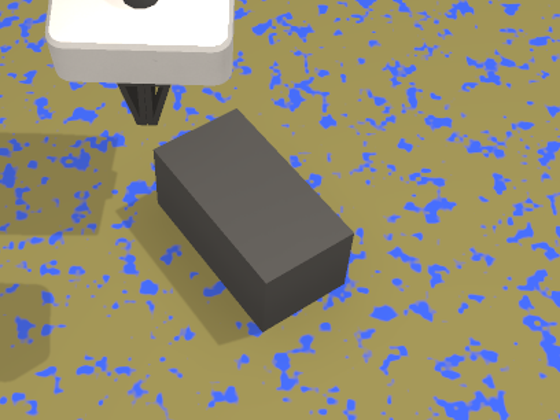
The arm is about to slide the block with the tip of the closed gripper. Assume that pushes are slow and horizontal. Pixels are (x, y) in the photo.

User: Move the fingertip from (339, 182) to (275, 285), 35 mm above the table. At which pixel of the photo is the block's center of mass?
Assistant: (249, 217)

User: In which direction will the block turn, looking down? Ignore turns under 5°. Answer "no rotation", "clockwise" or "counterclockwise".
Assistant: clockwise
